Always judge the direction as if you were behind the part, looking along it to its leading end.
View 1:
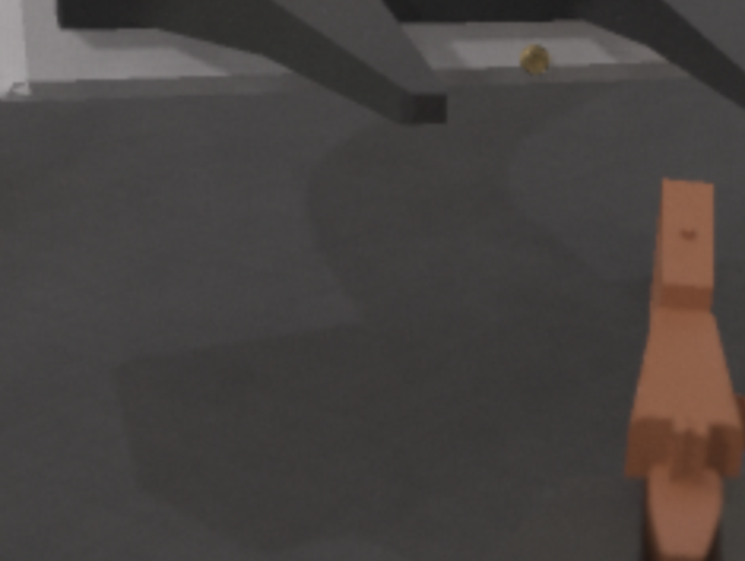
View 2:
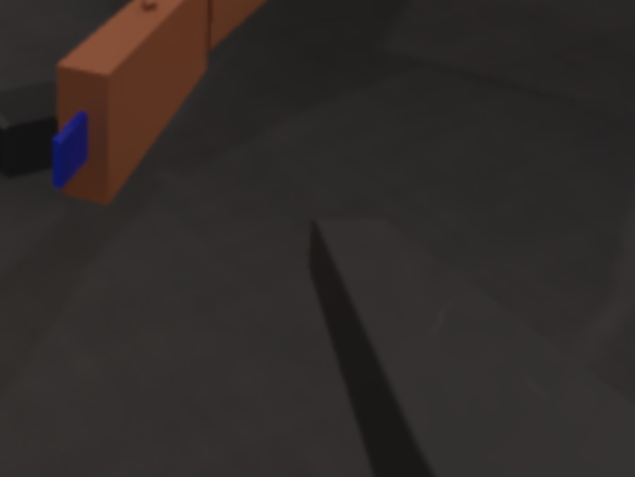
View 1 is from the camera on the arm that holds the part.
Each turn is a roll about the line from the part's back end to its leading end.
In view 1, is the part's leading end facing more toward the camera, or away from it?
away
